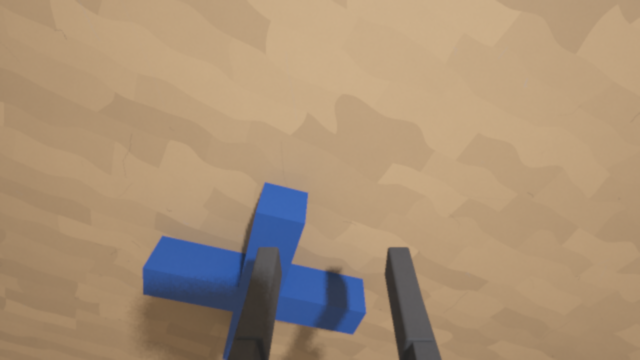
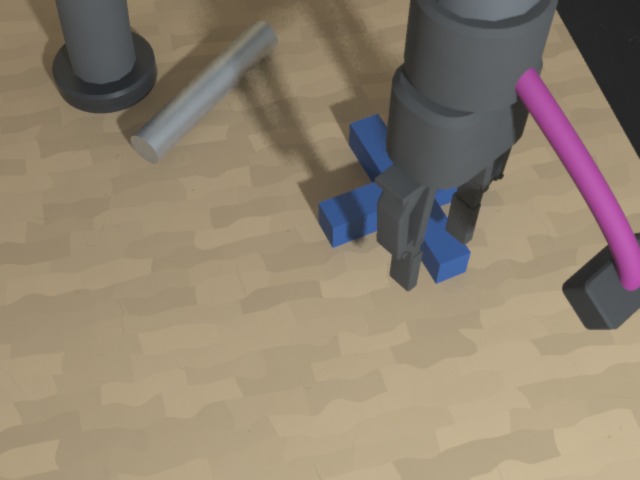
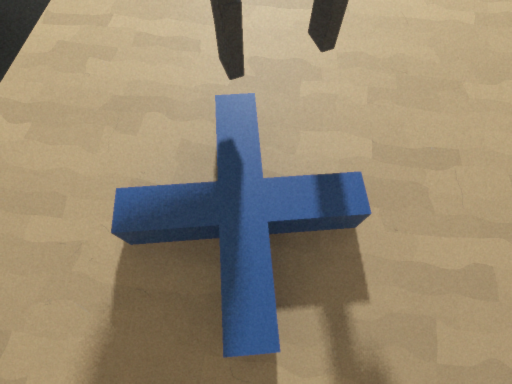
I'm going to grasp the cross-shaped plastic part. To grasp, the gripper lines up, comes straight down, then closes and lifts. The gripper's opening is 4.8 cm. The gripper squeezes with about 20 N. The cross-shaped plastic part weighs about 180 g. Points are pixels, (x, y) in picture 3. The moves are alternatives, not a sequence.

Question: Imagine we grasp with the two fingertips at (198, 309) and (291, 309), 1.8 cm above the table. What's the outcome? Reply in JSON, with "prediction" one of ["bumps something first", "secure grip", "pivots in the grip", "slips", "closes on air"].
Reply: {"prediction": "secure grip"}

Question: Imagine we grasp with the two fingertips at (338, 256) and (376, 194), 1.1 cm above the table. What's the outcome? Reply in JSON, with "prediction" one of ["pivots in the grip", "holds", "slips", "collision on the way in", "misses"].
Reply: {"prediction": "slips"}

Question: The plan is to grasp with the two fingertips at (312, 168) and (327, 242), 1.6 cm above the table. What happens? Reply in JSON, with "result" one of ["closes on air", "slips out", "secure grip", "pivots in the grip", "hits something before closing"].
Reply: {"result": "secure grip"}
